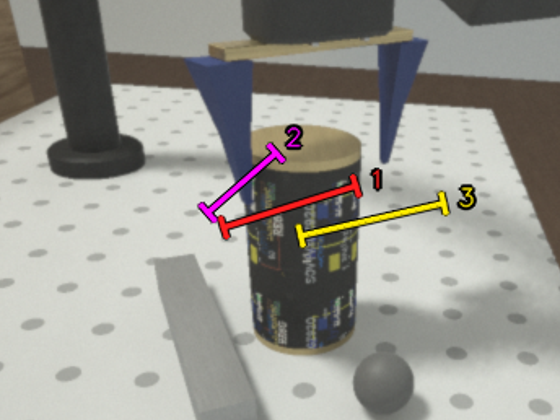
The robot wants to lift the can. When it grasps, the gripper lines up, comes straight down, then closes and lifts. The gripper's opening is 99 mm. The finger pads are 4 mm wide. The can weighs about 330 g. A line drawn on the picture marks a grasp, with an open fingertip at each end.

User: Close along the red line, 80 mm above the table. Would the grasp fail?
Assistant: No.
